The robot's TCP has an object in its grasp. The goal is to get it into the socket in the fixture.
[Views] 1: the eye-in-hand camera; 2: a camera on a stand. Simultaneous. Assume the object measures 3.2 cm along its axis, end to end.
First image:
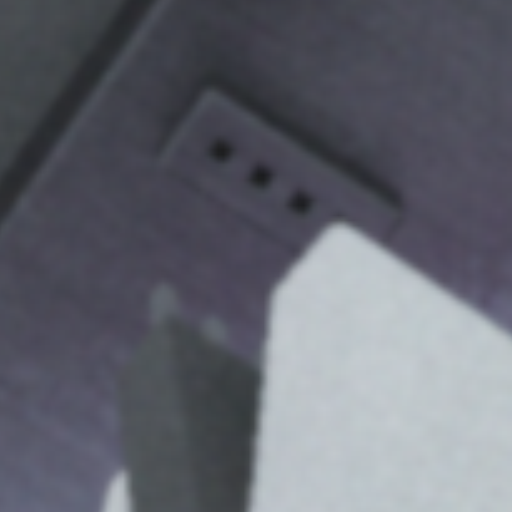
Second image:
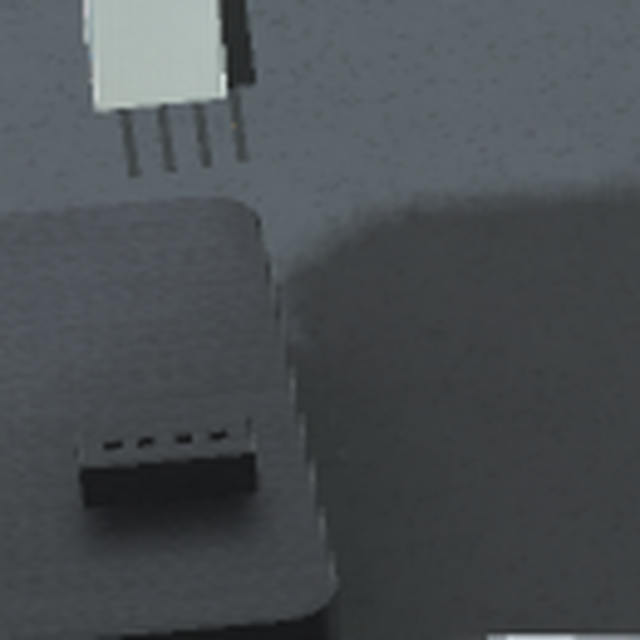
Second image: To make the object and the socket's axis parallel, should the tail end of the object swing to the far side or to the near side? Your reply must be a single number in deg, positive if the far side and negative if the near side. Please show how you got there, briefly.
If it were straight, the object would be seen about 61° from end-on
It's seen about 57° from end-on
Its tail end leans 61 - 57 = 4° to the near side, so its tip points to the far side
So: 4
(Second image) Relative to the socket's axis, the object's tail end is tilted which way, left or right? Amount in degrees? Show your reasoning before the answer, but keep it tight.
Tip at (188,166)
10 mm back along its center line: (175,76)
If it were straight, that would be at (182,72)
The difference has a component of 7.3 px left
At about 10.55 px/mm, that's 7.3 / 10.55 = 0.7 mm
Its tail end leans asin(0.7 / 10) = 4° that way, so its tip points right
So: left, 4 degrees
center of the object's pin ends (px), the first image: (236,342)
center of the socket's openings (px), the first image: (281,192)
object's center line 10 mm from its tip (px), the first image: (255,420)
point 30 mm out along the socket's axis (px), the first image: (293,377)
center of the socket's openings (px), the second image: (165,439)
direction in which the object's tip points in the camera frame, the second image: [0.10, 0.72, 0.69]
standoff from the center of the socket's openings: 30.1 mm
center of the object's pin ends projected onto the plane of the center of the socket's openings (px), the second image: (205,435)
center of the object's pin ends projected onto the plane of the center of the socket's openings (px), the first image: (236,162)
